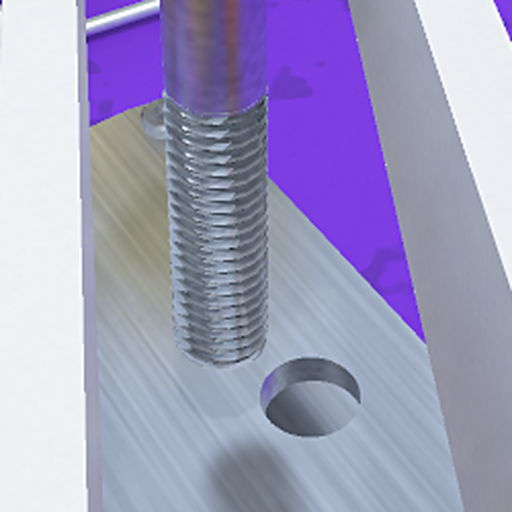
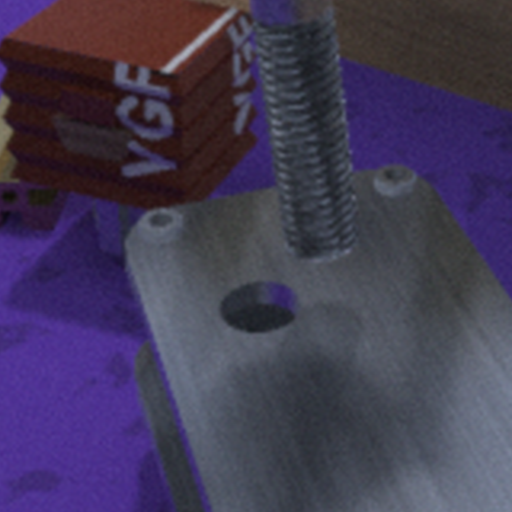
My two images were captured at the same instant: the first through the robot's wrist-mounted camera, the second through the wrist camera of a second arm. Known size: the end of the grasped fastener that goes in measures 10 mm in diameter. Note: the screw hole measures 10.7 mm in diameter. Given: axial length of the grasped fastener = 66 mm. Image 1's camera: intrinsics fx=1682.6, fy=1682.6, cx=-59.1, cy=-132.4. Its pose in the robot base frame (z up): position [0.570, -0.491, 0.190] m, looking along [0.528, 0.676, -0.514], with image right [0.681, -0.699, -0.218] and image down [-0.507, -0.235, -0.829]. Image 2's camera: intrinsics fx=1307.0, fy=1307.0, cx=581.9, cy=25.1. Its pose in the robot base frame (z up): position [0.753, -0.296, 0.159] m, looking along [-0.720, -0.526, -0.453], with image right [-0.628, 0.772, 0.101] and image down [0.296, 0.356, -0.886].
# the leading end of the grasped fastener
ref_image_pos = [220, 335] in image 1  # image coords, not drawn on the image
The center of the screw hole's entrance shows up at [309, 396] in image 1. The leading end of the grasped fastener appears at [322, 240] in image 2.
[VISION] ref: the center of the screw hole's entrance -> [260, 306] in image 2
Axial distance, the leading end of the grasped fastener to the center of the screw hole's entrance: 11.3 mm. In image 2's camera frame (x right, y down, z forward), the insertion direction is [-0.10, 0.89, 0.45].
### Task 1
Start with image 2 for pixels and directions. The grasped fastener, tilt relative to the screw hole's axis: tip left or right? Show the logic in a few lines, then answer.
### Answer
Tip at [322, 240]
30 mm back along its center line: [296, 40]
If it were straight, that would be at [325, 41]
The difference has a component of 28.8 px left
At about 8.37 px/mm, that's 28.8 / 8.37 = 3.4 mm
Its top leans asin(3.4 / 30) = 7° that way, so its tip points right
So: Right
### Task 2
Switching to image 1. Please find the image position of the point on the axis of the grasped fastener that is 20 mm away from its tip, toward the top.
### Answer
[217, 195]
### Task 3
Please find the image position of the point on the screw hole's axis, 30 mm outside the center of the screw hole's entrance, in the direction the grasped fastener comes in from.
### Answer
[277, 192]
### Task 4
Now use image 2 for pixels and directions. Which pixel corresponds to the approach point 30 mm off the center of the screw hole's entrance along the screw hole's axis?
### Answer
[257, 117]
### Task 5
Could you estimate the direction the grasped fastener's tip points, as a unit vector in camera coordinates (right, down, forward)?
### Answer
[0.02, 0.89, 0.45]
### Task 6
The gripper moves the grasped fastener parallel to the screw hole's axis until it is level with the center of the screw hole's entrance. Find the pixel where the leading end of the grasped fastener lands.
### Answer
[321, 308]
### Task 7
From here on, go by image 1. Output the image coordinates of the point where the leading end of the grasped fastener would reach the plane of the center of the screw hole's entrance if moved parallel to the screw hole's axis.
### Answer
[234, 407]
